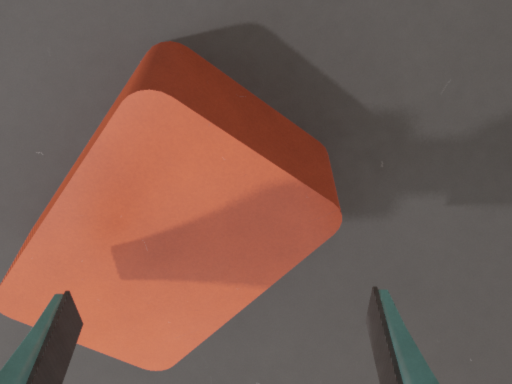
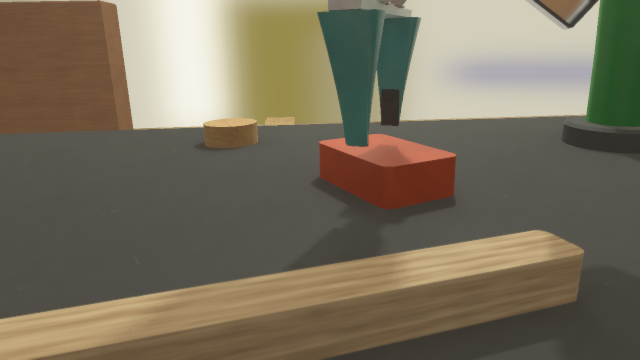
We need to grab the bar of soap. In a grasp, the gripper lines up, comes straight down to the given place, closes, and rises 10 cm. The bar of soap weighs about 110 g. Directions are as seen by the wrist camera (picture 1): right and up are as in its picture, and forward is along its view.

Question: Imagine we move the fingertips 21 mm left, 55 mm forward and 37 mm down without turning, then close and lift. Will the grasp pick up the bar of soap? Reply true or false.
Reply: false
